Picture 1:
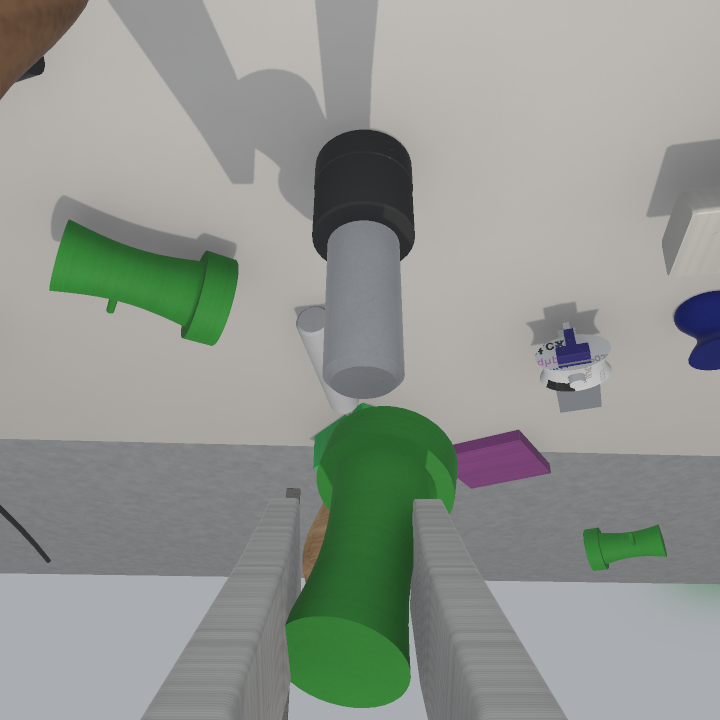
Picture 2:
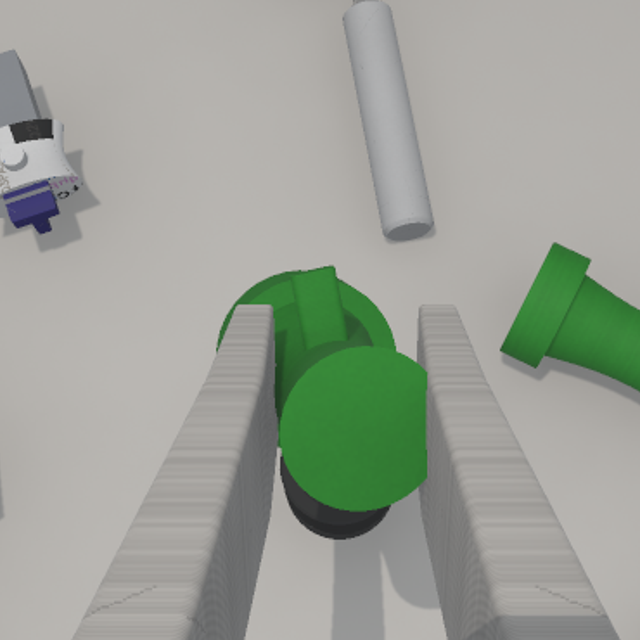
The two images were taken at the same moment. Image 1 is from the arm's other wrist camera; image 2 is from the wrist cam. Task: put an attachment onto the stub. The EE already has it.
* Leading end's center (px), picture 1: (391, 459)
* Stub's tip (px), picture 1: (363, 383)
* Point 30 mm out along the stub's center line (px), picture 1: (363, 517)
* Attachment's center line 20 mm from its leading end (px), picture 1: (375, 525)
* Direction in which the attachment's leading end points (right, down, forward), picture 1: [0.20, -0.50, 0.85]
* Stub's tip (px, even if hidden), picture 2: (338, 422)
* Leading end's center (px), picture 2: (300, 354)
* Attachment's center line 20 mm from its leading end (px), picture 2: (322, 380)
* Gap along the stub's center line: 14.3 mm
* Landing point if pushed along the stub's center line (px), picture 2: (304, 376)
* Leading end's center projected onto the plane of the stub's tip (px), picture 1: (390, 401)
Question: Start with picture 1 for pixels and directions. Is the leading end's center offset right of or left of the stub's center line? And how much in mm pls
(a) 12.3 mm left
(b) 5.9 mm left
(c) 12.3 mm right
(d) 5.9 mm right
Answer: d
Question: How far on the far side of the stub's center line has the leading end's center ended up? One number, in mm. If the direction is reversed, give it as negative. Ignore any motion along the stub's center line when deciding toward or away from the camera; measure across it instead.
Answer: 8.8
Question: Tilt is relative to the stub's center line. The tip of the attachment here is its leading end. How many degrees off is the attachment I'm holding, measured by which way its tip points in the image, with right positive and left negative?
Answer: 11°
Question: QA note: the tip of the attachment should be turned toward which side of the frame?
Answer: Left
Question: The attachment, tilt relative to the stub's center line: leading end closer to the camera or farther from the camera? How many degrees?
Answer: 28° farther
